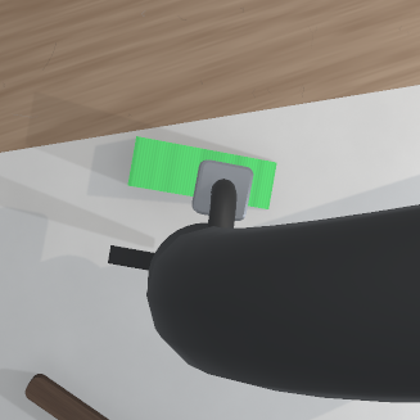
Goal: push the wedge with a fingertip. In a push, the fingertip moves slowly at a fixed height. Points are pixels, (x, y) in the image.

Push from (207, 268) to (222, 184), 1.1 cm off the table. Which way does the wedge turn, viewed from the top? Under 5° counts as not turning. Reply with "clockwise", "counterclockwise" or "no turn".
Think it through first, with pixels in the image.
In the image, it goes mostly up.
The center of mass is at (183, 170).
The push's line passes right of the center of mass.
Pushing up, right of the center of mass, turns it counterclockwise.
Answer: counterclockwise
